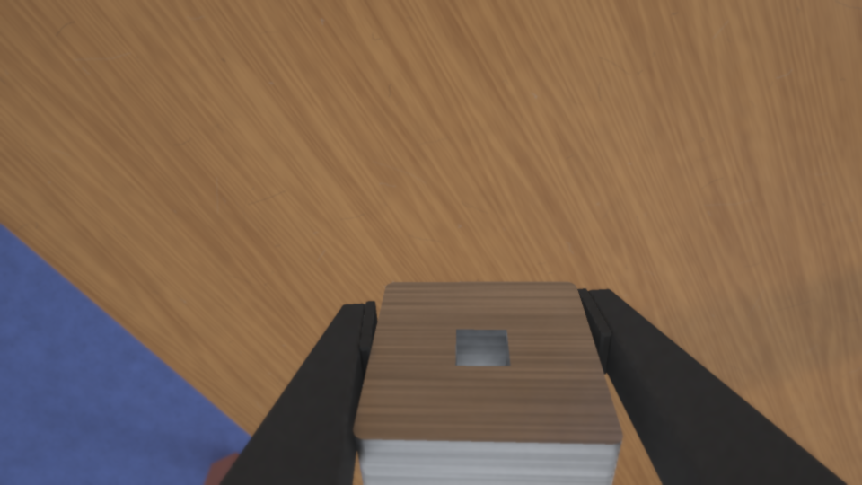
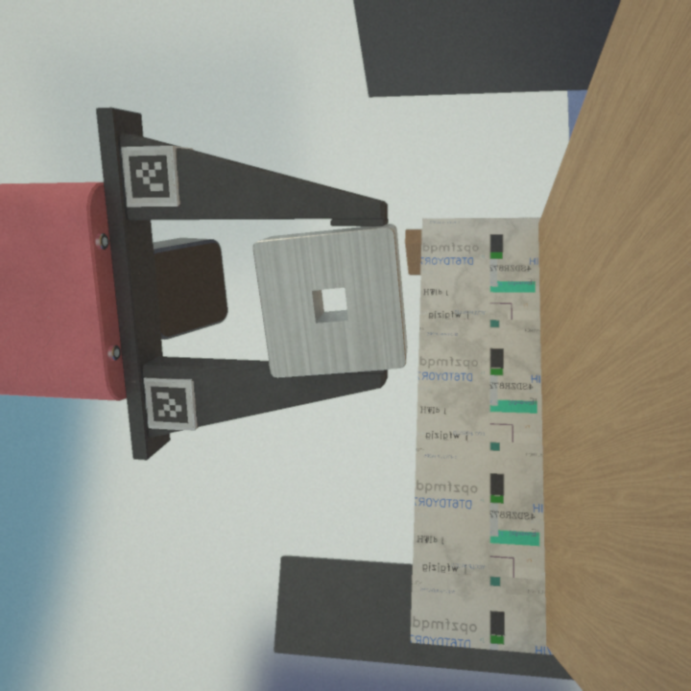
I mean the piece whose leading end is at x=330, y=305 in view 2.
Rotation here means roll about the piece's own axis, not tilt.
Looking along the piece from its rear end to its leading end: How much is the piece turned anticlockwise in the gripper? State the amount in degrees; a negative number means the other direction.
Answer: -5
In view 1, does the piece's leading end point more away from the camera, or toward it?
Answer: away
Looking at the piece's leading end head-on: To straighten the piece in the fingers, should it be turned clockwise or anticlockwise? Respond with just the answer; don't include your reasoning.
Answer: clockwise
